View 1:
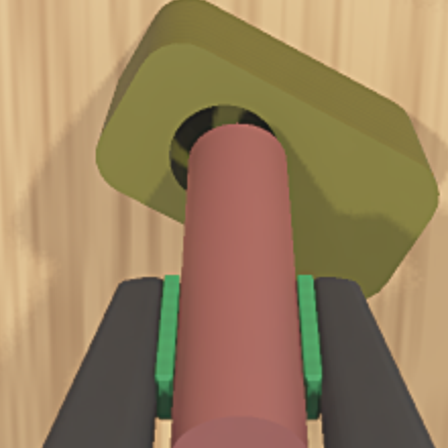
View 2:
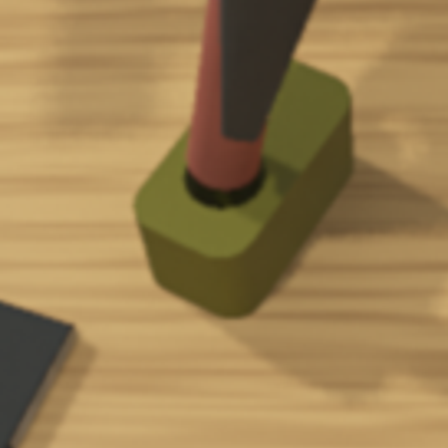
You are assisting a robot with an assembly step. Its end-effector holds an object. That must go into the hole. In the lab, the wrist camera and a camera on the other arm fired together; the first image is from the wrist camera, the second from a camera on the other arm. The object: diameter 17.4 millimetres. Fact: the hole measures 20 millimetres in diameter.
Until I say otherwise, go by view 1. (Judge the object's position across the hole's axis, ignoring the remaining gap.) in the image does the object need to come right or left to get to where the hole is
left
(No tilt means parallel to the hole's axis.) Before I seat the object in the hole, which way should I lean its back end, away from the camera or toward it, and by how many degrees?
Toward the camera, by 12 degrees.
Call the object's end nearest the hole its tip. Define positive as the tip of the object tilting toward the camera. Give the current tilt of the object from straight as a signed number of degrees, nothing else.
12
